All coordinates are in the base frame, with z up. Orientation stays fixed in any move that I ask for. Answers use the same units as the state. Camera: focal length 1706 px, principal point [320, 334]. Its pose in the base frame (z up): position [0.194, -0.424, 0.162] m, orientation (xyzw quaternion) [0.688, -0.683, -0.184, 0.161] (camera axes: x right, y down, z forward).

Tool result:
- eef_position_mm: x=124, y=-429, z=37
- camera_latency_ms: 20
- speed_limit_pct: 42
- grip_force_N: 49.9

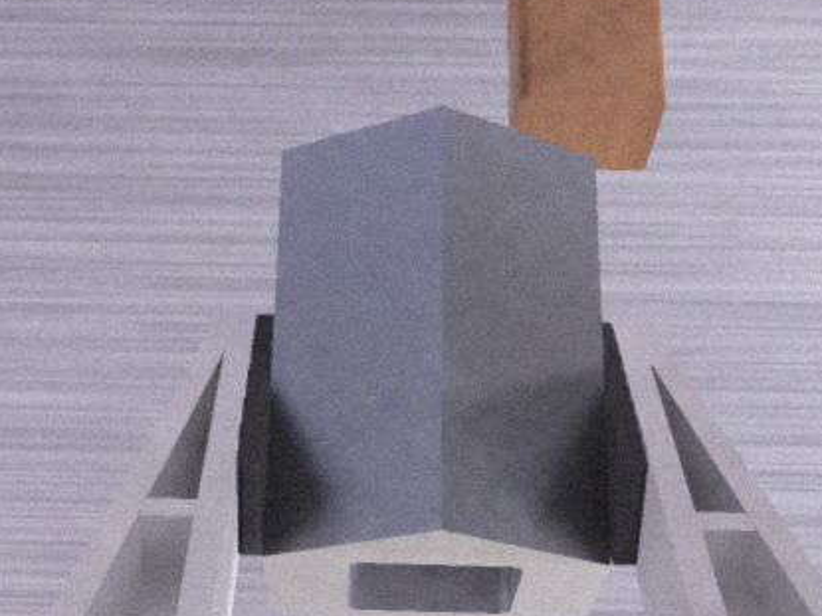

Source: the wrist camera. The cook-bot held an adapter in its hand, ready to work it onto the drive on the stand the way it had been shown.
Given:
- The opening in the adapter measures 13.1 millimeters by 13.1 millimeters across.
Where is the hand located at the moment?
x=124, y=-429, z=37
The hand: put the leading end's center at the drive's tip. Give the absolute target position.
x=126, y=-443, z=27
